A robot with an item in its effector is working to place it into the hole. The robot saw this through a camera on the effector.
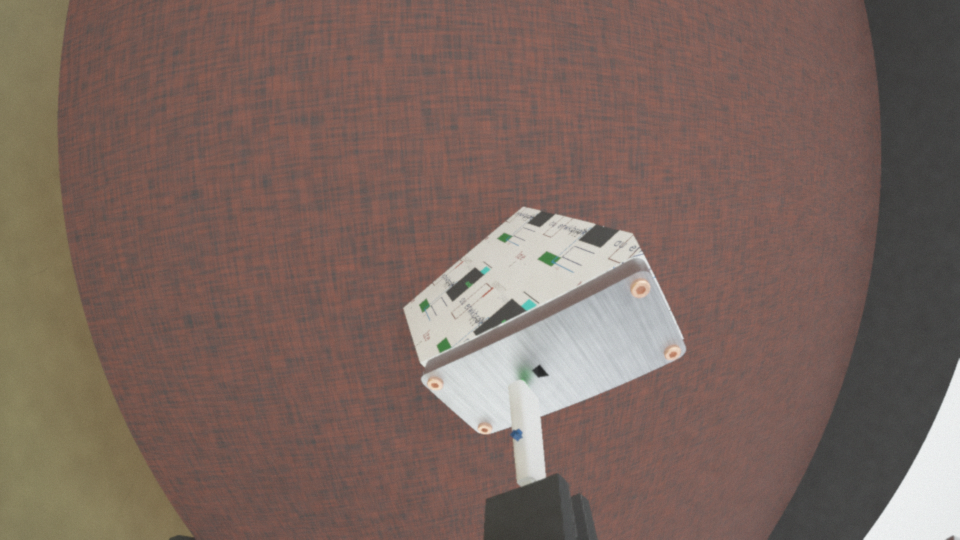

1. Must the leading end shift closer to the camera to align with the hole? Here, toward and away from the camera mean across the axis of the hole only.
yes
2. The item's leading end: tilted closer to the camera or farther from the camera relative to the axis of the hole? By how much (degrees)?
5.1 degrees farther
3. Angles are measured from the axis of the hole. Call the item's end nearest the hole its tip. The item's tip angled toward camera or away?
away
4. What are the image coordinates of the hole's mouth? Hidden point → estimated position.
(539, 372)
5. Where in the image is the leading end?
(522, 384)
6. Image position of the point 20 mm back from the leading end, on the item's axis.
(526, 421)
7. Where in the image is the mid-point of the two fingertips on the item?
(538, 500)
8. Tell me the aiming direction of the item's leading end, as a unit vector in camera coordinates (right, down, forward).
[0.02, -0.43, 0.90]
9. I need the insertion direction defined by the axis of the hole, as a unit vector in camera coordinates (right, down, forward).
[0.11, -0.51, 0.85]
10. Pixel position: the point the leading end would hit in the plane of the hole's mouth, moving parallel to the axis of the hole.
(522, 382)
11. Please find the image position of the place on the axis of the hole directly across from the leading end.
(539, 373)
